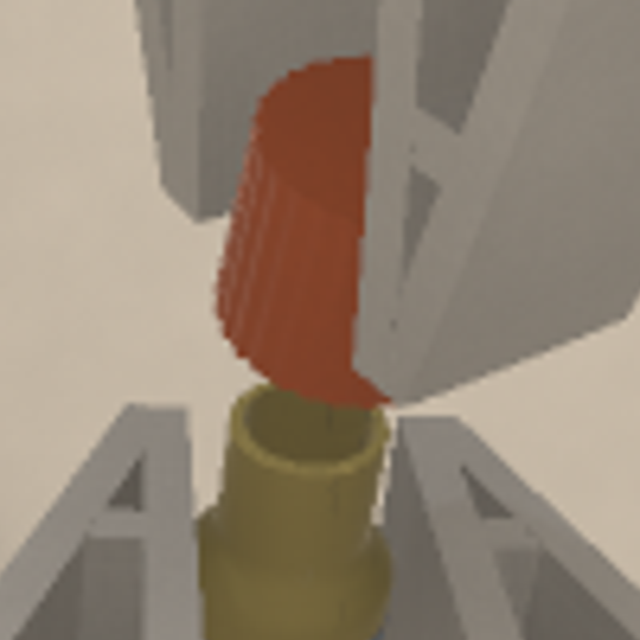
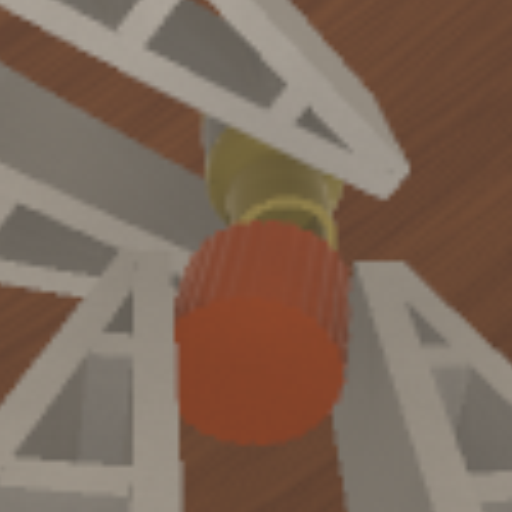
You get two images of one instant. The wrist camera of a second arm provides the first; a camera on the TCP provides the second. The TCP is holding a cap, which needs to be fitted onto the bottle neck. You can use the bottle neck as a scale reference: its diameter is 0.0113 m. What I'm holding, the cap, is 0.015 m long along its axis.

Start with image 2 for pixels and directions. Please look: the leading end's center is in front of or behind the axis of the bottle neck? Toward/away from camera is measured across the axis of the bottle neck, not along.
in front
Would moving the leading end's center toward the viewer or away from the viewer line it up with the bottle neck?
away
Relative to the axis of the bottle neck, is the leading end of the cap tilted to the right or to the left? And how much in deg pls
right, 9 degrees
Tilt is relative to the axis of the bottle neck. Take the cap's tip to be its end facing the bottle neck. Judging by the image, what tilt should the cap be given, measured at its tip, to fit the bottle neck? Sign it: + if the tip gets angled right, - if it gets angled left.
-9°
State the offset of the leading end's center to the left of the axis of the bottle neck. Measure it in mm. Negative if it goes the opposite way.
+2
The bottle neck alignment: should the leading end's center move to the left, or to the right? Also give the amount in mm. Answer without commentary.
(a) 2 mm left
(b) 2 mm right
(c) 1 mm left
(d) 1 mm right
b
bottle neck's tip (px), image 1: (309, 422)
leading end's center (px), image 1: (343, 313)
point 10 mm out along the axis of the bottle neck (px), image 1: (327, 310)
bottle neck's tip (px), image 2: (284, 242)
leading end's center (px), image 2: (267, 292)
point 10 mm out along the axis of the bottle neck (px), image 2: (291, 290)
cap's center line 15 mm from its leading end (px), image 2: (249, 373)
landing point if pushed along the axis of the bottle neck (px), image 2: (260, 234)
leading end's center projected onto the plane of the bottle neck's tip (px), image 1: (321, 447)
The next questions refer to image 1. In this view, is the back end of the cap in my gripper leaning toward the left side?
No
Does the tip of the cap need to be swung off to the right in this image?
Yes.
